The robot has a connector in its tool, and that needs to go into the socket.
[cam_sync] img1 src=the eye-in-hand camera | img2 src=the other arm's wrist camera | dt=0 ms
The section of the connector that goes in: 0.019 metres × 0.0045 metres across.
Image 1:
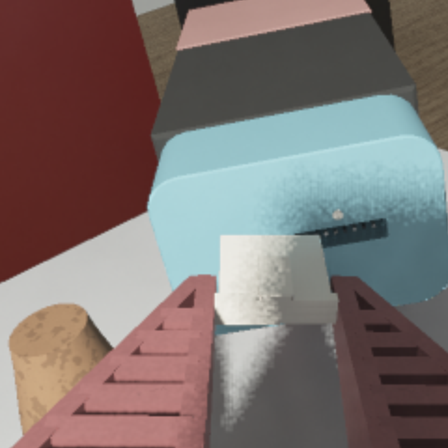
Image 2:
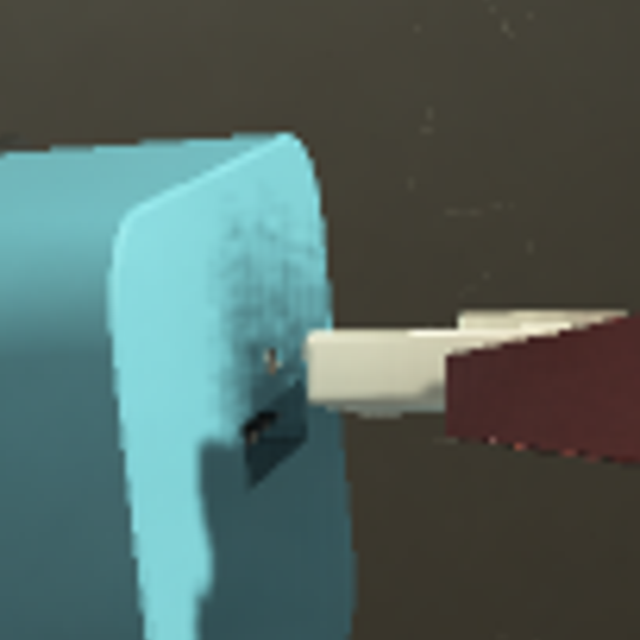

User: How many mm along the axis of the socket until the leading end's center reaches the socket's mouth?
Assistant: 8.0 mm

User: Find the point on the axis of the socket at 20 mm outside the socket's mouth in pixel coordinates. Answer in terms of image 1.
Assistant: x=354, y=295

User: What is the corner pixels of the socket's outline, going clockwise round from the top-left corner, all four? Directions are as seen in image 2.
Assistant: x=241, y=425, x=301, y=377, x=307, y=440, x=248, y=491

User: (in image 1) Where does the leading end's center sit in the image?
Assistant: x=270, y=243

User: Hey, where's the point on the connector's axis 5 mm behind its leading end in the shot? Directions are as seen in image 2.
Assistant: x=406, y=373

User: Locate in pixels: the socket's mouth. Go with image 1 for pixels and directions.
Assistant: x=341, y=235

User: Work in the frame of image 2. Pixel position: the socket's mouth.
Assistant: x=276, y=432

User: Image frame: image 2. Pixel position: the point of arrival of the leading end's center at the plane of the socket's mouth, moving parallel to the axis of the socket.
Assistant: x=221, y=382

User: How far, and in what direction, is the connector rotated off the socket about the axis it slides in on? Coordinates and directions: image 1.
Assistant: 12 degrees clockwise

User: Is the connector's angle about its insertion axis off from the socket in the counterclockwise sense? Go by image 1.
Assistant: No.

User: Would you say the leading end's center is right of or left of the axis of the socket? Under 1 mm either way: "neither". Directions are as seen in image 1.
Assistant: left

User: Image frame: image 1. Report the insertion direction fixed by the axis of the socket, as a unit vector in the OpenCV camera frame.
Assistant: [0.00, -0.45, 0.89]

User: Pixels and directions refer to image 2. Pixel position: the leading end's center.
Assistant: x=334, y=375

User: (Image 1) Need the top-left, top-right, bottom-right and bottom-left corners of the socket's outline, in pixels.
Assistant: x=293, y=234, x=386, y=217, x=389, y=237, x=297, y=252

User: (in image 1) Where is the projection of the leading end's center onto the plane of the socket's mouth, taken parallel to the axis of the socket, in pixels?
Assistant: x=269, y=222

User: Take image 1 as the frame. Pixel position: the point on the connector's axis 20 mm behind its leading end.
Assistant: x=276, y=311

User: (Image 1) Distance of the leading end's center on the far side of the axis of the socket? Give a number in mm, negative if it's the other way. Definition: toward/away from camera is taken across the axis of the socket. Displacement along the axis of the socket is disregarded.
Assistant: -5.4

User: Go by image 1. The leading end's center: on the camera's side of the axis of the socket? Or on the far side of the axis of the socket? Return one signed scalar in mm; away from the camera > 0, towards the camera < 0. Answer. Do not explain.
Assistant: -5.4
